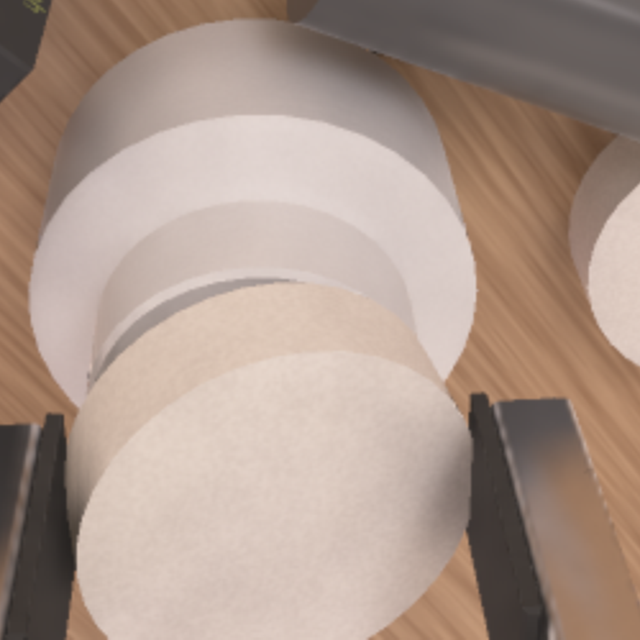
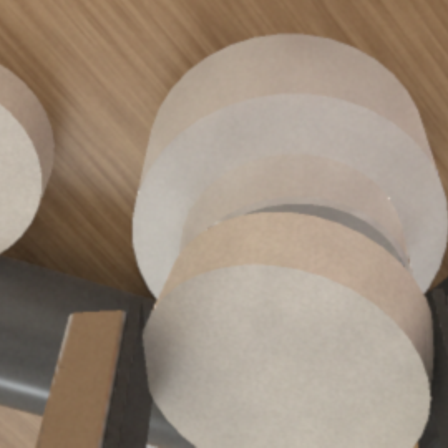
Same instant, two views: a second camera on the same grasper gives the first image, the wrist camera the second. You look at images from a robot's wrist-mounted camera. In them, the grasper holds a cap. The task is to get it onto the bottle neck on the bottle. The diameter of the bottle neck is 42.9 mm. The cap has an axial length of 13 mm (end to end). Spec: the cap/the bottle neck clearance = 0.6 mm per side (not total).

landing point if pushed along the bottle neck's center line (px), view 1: (256, 410)
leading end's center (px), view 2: (296, 322)
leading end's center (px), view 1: (256, 444)
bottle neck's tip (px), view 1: (257, 408)
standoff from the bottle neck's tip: 5.5 mm
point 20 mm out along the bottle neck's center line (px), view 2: (299, 389)
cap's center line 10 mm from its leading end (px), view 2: (285, 368)
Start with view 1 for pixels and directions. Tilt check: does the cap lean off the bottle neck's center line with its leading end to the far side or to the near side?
far side
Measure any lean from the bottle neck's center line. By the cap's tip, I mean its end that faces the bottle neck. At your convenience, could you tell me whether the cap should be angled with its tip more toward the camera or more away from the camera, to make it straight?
Toward
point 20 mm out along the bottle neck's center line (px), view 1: (261, 542)
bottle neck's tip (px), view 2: (294, 301)
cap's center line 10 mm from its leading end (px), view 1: (278, 505)
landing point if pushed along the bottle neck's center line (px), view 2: (295, 300)
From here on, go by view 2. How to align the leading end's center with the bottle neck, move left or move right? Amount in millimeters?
left, 0.2 mm
